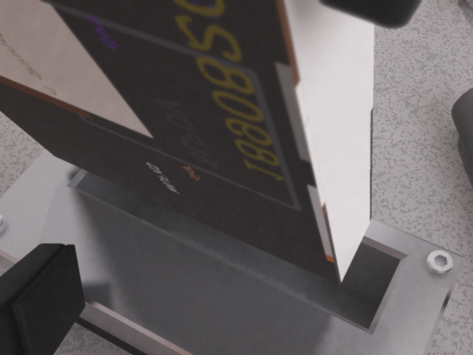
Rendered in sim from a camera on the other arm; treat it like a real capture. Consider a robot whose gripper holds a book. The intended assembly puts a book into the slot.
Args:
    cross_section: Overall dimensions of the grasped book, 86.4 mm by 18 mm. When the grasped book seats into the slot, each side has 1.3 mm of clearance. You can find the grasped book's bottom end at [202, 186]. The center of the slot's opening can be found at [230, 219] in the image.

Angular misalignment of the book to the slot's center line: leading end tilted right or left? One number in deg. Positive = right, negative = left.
10
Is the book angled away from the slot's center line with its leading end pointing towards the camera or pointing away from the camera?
away
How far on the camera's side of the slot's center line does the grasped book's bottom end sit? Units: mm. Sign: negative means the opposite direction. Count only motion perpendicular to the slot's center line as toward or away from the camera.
-7.3
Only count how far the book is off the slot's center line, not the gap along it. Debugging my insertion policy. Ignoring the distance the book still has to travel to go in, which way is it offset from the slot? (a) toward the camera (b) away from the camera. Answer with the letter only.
b
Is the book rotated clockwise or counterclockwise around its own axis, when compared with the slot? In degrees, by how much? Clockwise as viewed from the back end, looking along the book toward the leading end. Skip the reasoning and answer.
0°
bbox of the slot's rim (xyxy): [73, 131, 401, 327]
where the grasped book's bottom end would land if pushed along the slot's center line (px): [206, 201]
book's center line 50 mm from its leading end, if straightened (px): [156, 28]
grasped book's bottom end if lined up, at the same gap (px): [226, 205]
